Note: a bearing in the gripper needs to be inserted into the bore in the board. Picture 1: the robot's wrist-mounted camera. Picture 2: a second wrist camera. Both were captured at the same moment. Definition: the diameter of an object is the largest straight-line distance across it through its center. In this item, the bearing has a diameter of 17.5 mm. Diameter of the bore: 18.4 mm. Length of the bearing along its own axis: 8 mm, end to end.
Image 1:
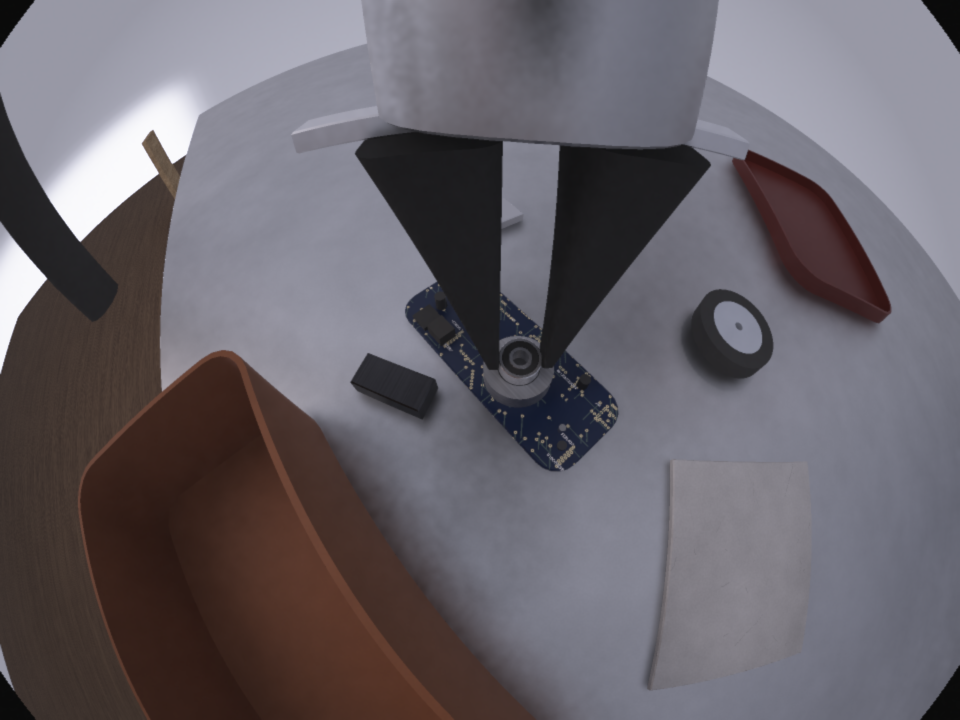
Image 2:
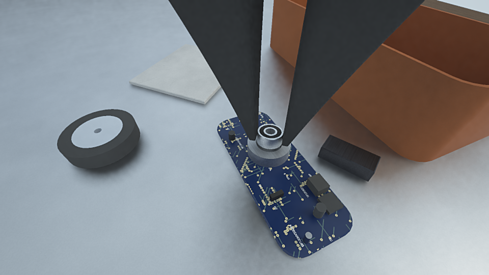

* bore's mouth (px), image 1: (518, 366)
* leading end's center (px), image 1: (519, 365)
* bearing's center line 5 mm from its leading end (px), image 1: (519, 360)
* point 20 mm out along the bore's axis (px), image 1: (522, 341)
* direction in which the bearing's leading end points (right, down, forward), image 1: [0.03, 0.38, 0.93]
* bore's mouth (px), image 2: (269, 141)
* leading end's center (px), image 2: (269, 140)
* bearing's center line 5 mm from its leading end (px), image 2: (269, 135)
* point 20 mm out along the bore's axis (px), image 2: (271, 120)
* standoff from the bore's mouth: 0.001 m
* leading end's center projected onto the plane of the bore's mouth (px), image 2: (269, 141)
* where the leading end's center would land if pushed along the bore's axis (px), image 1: (518, 366)
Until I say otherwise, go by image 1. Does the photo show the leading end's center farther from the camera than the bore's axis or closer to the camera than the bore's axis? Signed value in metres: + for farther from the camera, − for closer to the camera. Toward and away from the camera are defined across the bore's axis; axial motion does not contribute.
0.000
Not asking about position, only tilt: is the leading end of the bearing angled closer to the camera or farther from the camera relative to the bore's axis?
farther
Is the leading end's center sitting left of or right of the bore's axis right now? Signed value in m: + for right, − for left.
0.000
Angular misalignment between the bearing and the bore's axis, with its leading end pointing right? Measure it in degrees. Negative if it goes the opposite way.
-1
